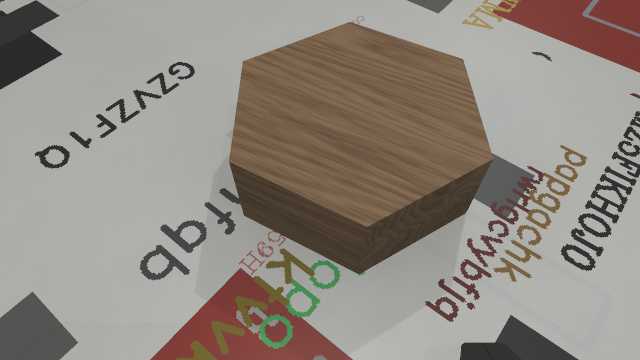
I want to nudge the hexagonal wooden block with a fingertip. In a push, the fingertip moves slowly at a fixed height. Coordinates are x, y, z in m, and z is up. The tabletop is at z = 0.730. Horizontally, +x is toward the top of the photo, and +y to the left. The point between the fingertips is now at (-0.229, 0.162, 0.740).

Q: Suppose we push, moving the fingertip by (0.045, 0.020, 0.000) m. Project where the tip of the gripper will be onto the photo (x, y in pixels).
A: (379, 194)

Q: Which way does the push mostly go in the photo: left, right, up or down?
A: up

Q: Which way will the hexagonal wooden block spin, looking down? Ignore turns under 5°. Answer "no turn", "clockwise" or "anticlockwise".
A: no turn
